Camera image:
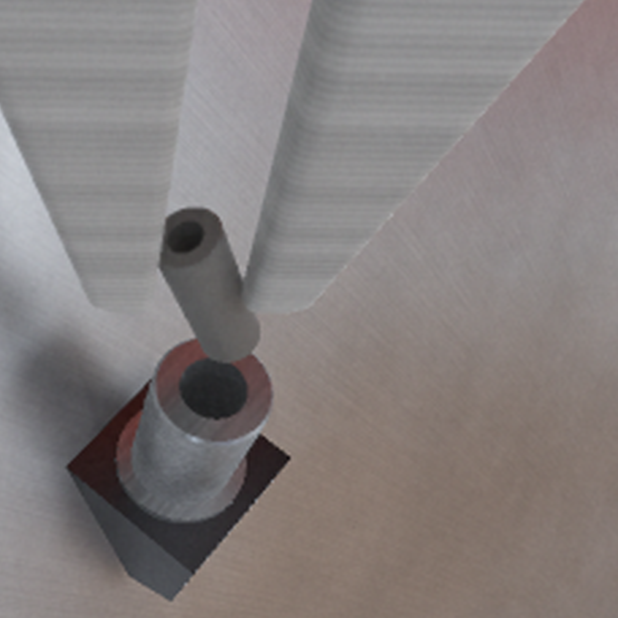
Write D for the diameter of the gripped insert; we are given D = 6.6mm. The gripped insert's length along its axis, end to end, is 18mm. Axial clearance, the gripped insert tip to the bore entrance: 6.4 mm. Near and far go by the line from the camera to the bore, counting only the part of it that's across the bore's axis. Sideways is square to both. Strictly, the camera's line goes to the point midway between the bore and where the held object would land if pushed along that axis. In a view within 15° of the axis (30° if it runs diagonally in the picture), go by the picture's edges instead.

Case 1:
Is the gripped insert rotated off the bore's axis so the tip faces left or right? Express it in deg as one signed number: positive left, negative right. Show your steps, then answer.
Tip at (230, 335)
10 mm back along its center line: (208, 287)
If it were straight, that would be at (254, 280)
The difference has a component of 39.6 px left
At about 10.38 px/mm, that's 39.6 / 10.38 = 3.8 mm
Its tail end leans asin(3.8 / 10) = 22° that way, so its tip points right
So: -22

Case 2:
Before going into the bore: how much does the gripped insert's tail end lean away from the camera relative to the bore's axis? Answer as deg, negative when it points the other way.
-12

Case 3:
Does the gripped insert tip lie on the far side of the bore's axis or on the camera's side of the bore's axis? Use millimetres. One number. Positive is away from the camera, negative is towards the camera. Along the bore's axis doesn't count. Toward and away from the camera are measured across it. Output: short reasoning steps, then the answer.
Tip at (230, 335), bore at (213, 388)
Gap along the axis ≈ 6.4 mm
Pushed straight in, it lands at (217, 364)
Its miss has a component of 23.0 px away from the camera
Scale that way ≈ 7.53 px/mm
Offset = 23.0 / 7.53 = 3.1 mm
So: +3.1

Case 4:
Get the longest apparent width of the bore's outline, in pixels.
70

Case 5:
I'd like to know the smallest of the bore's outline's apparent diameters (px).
60
